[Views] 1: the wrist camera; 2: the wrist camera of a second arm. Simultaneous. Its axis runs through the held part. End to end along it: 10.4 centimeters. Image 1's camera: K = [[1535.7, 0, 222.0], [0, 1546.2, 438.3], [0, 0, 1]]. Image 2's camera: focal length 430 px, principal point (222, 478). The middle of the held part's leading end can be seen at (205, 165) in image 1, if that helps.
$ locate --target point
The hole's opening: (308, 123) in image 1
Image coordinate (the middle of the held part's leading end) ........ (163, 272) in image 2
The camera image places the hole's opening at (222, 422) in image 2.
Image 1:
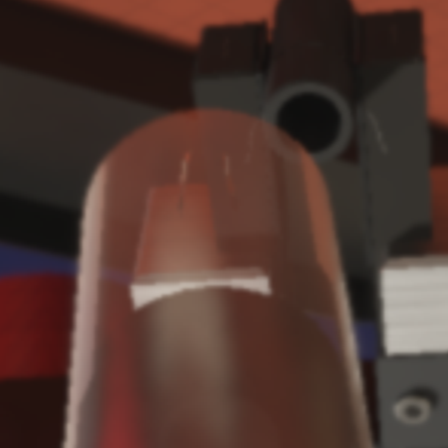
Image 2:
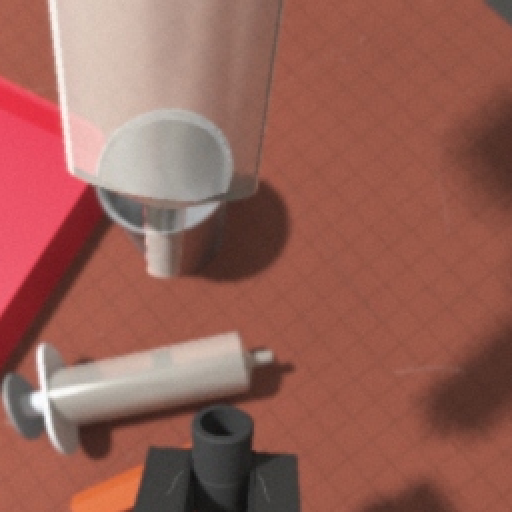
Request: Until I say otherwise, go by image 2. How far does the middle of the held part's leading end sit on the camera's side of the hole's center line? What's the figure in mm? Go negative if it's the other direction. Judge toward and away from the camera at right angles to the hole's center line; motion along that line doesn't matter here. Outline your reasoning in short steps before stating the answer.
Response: Image 2: tip at (163, 272), hole at (222, 422)
Image 1: tip at (205, 165), hole at (308, 123)
Let g be the gap along the axis, d the offset away from image 2's camera, and s the offset to the right in image 2
s ≈ -8.5 mm
In image 2 it looks 21.6 mm out along the axis: 0.8 g + 0.6 d + 0.04 s = 21.6
In image 1 it looks 4.6 mm out along the axis: 0.44 g - 0.87 d - 0.23 s = 4.6
Solving: g = 21.5 mm, d = 7.9 mm
Final answer: -7.9
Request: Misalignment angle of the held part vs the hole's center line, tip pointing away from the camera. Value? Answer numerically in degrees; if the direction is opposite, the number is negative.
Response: 1
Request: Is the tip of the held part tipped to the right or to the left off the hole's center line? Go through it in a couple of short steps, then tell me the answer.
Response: Tip at (163, 272)
20 mm back along its center line: (167, 88)
If it were straight, that would be at (150, 86)
The difference has a component of 17.3 px to the right
At about 8.89 px/mm, that's 17.3 / 8.89 = 1.9 mm
Its tail end leans asin(1.9 / 20) = 5° that way, so its tip points to the left
Final answer: left
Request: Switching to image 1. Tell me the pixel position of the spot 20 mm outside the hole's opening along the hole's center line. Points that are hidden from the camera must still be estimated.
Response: (303, 210)
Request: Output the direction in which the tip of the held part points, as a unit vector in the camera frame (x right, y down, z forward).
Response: [-0.03, -0.61, 0.79]
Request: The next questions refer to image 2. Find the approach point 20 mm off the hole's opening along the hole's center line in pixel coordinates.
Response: (225, 304)
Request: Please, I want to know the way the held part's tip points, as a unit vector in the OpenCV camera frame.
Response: [-0.11, 0.70, 0.70]
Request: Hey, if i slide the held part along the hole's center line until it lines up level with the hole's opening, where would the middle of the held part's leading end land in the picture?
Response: (173, 396)
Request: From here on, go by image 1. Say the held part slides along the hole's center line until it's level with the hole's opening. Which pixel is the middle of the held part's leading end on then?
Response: (220, 74)
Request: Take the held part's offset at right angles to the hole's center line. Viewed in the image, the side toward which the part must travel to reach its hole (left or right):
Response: Right
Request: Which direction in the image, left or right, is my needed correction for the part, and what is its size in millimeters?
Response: Right, 10.6 mm
